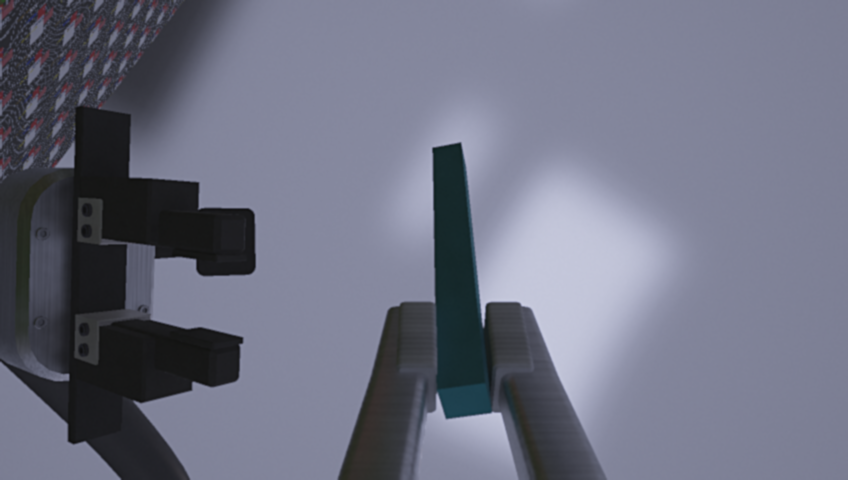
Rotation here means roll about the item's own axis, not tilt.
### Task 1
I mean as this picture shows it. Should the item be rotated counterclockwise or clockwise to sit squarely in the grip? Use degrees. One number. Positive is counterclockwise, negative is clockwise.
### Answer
-12
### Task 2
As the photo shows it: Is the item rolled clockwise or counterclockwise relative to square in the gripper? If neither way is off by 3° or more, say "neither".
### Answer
counterclockwise
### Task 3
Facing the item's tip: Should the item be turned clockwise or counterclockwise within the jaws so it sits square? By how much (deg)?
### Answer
12° counterclockwise
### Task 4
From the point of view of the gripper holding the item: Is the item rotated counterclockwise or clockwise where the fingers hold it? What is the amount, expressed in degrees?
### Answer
12° counterclockwise
